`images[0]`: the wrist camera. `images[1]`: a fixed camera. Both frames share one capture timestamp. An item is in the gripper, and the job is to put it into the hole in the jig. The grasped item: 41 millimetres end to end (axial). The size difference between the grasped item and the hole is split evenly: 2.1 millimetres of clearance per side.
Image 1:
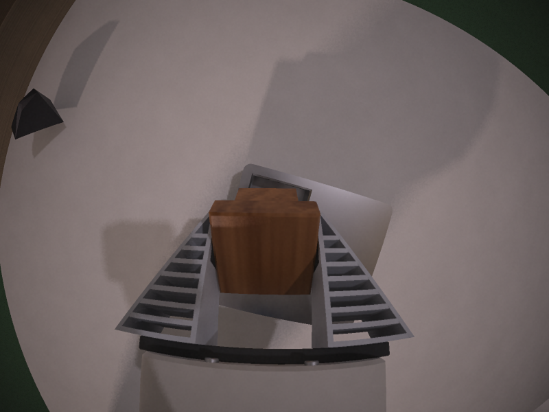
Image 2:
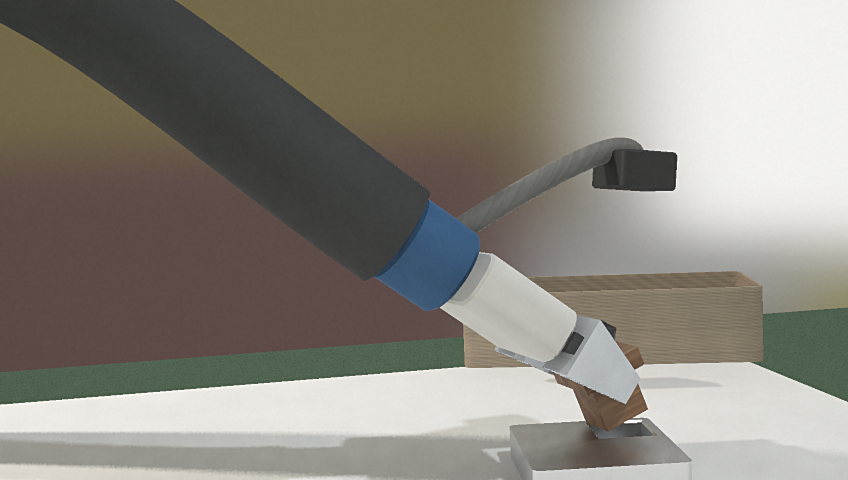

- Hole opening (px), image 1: (274, 211)
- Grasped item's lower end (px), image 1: (267, 213)
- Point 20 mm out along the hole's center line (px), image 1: (276, 215)
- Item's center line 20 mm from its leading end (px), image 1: (266, 232)
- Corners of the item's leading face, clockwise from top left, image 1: (239, 187), (295, 188), (293, 237), (241, 236)
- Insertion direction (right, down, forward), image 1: [-0.04, -0.11, 0.99]
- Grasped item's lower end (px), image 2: (616, 415)
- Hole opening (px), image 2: (620, 429)
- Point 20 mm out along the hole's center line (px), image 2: (620, 397)
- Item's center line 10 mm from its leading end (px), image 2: (610, 401)
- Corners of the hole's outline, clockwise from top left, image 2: (587, 423), (640, 420), (655, 435), (599, 438)
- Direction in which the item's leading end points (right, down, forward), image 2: [0.38, 0.91, 0.16]
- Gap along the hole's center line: 7.4 mm
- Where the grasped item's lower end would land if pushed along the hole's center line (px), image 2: (616, 427)
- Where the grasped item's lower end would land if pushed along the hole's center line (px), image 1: (267, 212)
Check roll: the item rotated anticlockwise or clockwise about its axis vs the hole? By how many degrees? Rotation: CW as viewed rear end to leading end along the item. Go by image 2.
Anticlockwise, 14.9 deg
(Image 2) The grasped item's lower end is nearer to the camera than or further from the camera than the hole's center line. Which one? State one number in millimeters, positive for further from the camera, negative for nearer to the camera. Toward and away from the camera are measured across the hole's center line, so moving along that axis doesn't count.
3.4
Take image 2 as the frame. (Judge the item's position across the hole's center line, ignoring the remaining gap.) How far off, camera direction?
3.4 mm too far from the camera.
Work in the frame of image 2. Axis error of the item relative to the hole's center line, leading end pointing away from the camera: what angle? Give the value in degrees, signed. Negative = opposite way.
7.6
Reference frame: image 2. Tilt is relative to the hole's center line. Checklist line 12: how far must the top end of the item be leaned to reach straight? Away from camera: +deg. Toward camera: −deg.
7.6°
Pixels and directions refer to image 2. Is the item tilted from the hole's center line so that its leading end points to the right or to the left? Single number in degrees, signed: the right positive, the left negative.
19.1
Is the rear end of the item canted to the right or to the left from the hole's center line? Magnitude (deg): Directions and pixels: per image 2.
Left, 19.1 deg
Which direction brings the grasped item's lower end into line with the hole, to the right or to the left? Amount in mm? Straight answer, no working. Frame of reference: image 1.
Right, 4.1 mm
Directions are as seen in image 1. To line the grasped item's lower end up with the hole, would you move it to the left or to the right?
Right
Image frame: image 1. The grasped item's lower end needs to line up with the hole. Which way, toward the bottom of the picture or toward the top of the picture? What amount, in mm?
Up, 0.4 mm
